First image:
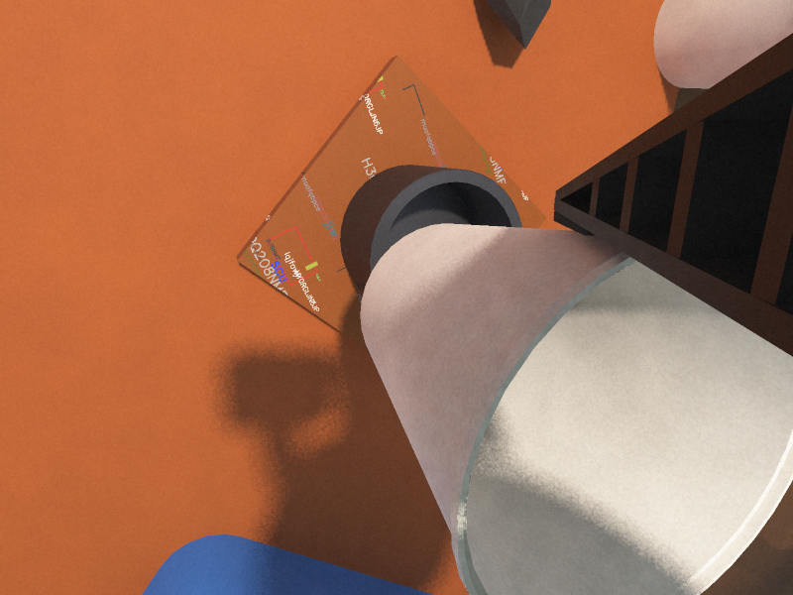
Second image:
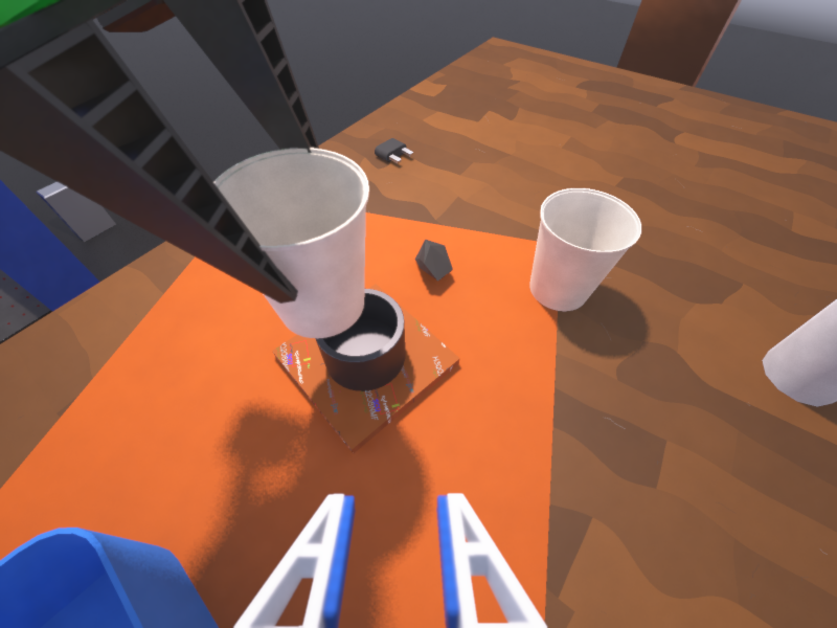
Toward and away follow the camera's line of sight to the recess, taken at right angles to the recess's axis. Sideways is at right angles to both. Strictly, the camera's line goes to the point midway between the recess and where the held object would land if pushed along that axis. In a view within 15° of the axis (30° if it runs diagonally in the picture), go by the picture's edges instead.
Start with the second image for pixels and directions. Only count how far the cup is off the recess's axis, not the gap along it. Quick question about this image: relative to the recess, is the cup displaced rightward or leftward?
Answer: It's displaced leftward.
